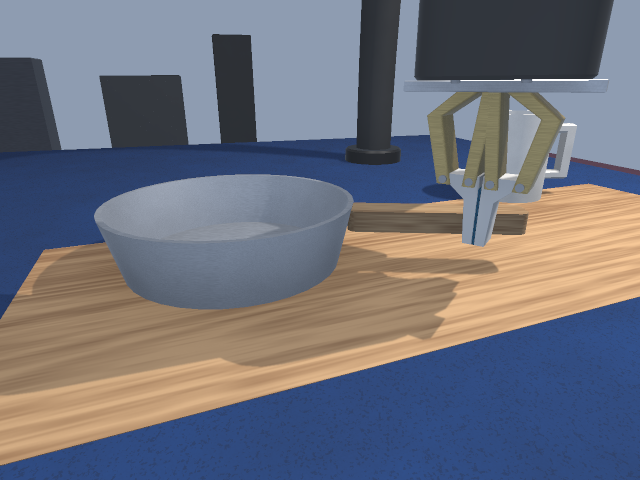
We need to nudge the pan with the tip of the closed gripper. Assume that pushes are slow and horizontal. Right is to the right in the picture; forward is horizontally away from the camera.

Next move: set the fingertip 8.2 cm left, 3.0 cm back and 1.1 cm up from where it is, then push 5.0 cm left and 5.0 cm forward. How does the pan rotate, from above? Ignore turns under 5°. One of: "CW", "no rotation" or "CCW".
no rotation
